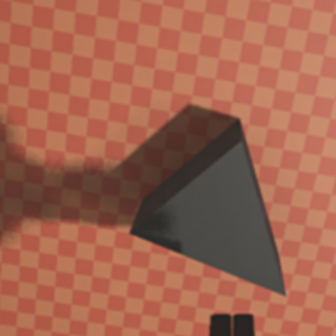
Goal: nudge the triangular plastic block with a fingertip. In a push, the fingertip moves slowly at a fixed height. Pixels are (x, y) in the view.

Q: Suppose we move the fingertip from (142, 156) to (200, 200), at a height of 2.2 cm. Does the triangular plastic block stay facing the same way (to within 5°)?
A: Yes.

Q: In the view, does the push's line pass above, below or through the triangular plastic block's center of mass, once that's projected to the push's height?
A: Through it

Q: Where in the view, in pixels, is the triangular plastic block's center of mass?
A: (220, 208)

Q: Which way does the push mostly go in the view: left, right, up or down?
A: right
